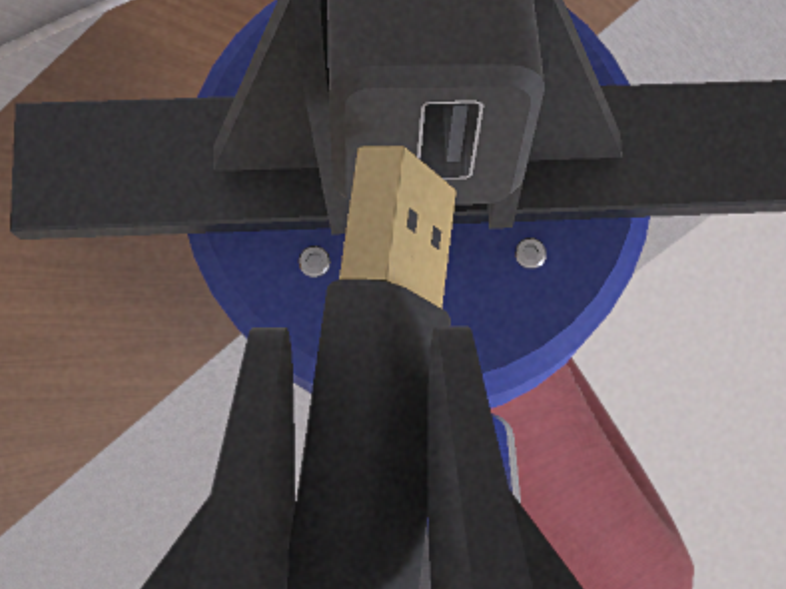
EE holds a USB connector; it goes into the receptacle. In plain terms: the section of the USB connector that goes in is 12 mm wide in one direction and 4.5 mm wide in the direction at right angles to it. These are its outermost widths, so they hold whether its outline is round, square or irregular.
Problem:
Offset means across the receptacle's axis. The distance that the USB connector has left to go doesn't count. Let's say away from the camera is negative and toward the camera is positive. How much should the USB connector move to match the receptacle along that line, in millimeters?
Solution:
-5 mm
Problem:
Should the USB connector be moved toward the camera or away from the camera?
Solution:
away from the camera
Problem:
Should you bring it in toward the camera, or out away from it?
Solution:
Out away from it
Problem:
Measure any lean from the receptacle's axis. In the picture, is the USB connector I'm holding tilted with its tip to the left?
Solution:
No
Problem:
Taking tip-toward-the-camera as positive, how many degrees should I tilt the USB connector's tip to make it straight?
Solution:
-14.3 degrees
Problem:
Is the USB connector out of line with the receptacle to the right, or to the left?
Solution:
left
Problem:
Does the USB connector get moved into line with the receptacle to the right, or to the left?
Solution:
right
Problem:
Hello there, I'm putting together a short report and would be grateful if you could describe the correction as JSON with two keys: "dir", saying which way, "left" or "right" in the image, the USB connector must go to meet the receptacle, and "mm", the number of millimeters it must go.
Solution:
{"dir": "right", "mm": 4}
